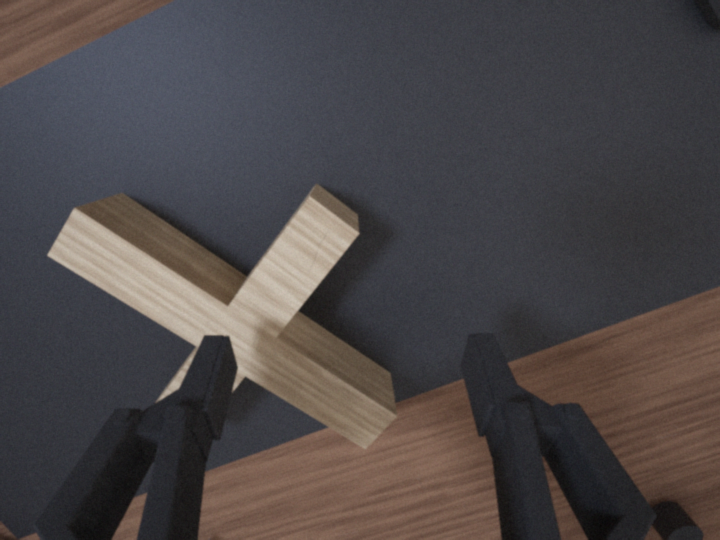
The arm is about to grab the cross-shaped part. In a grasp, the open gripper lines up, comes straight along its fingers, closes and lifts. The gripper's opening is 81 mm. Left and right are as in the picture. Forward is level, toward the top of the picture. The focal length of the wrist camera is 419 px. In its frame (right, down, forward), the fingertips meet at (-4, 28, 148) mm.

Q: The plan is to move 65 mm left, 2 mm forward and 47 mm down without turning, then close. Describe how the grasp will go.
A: A finger hits the cross-shaped part on the way in.

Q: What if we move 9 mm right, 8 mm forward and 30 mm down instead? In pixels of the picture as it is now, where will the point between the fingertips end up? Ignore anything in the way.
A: (372, 295)

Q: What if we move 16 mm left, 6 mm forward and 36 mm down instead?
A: (311, 294)

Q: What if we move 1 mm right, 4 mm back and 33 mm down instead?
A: (351, 318)

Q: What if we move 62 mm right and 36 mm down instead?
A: (491, 306)

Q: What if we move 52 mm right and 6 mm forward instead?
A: (498, 334)

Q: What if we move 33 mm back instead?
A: (350, 427)

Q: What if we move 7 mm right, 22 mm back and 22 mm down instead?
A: (366, 370)
